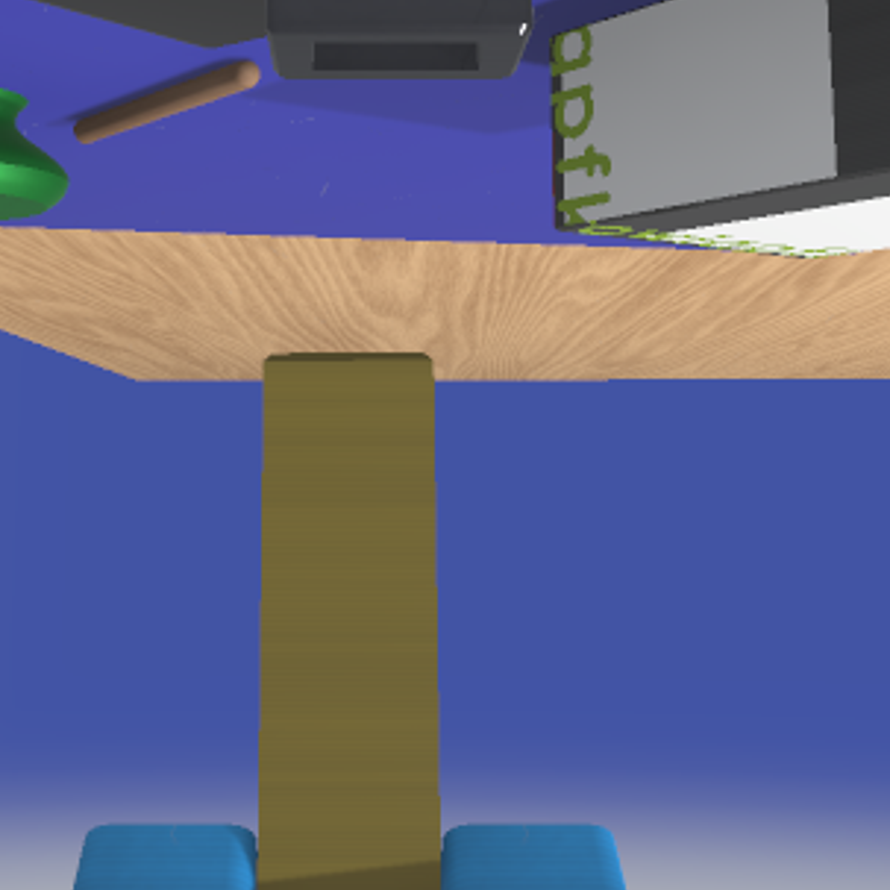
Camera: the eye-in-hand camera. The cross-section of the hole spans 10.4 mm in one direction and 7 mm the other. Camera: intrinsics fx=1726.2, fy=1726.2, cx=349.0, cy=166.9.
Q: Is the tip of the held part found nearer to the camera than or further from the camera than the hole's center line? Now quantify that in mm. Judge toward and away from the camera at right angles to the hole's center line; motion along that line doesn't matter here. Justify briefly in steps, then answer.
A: Tip at x=348, y=359, hole at x=397, y=57
Gap along the axis ≈ 18.4 mm
Pushed straight in, it lands at x=348, y=56
Its miss has a component of 0.5 px nearer to the camera
Scale that way ≈ 4.02 px/mm
Offset = 0.5 / 4.02 = 0.1 mm
Answer: 0.1 mm nearer
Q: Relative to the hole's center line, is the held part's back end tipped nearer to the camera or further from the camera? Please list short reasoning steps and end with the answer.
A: If it were straight, the held part would be seen about 86° from end-on
It's seen about 82° from end-on
Its back end leans 86 - 82 = 4° nearer to the camera, so its tip points further from the camera
Answer: Nearer
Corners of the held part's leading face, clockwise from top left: x=272, y=353, x=424, y=353, x=420, y=366, x=276, y=366
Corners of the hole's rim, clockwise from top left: x=310, y=42, x=486, y=42, x=478, y=70, x=312, y=70
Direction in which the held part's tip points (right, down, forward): [0.00, -0.97, 0.26]
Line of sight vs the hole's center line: 76°
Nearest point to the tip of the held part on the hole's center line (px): x=398, y=360
